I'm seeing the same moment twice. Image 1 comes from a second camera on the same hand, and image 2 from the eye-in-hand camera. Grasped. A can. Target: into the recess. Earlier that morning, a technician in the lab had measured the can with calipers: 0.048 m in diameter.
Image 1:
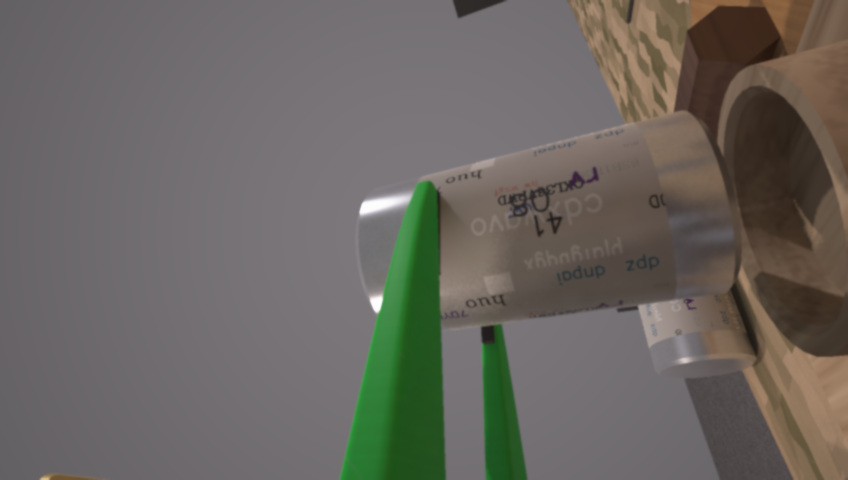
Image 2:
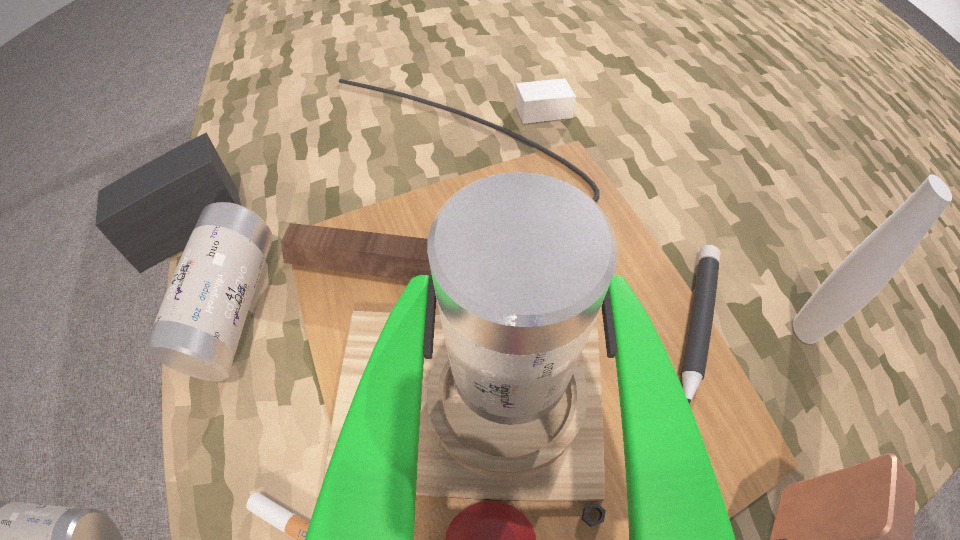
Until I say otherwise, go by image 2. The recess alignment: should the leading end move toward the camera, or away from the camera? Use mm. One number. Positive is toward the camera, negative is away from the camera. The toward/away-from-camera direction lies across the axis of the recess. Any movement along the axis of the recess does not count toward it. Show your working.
Image 2: leading end at (511, 370), recess at (507, 392)
Image 1: leading end at (706, 200), recess at (770, 210)
Let g be the gap along the axis, d the offset away from image 2's camera, and s the offset to the right in image 2
s ≈ 0.6 mm
In image 2 it looks 9.3 mm out along the axis: 0.32 g + 0.95 d = 9.3
In image 1 it looks 12.3 mm out along the axis: 0.95 g + 0.13 d - 0.29 s = 12.3
Solving: g = 12.4 mm, d = 5.6 mm
Answer: 5.6

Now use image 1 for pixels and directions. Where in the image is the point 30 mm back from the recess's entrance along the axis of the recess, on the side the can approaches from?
(638, 233)

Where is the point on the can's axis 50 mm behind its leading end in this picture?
(515, 237)

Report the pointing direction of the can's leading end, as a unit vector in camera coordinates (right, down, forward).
[0.93, -0.20, -0.32]

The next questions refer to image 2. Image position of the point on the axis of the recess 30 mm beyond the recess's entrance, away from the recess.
(509, 367)

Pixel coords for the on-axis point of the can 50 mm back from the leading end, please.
(516, 313)

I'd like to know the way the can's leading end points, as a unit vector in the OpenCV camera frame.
[0.02, 0.55, 0.84]

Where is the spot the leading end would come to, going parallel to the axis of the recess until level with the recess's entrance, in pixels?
(510, 380)

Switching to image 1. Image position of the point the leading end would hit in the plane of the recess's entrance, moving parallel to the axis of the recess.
(762, 189)

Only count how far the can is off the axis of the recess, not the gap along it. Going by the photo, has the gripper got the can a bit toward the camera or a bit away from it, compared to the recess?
A bit away from the camera, 1.8 mm.
